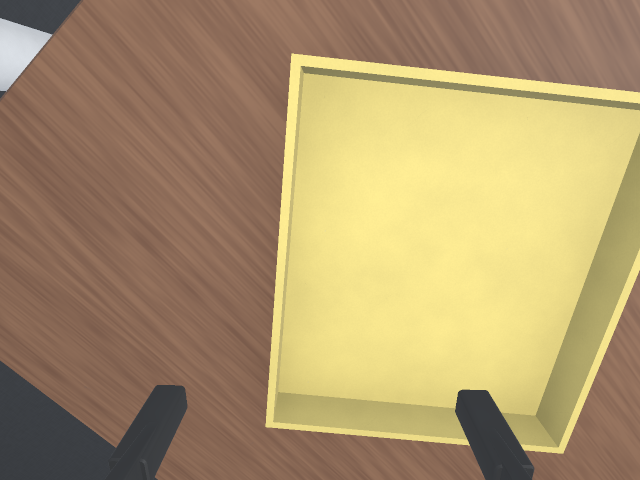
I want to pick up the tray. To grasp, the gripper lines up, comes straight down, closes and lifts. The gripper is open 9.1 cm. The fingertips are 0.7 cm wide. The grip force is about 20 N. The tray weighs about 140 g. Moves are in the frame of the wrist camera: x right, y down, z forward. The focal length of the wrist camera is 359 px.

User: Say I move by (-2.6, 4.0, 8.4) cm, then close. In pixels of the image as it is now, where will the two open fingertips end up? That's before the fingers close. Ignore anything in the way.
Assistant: (196, 401) and (354, 404)

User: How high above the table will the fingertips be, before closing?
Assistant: 1.8 cm

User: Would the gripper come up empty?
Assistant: No

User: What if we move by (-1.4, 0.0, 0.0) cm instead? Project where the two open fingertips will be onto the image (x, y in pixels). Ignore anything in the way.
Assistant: (144, 397) and (413, 401)

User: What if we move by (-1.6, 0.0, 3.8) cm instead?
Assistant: (182, 359) and (387, 362)
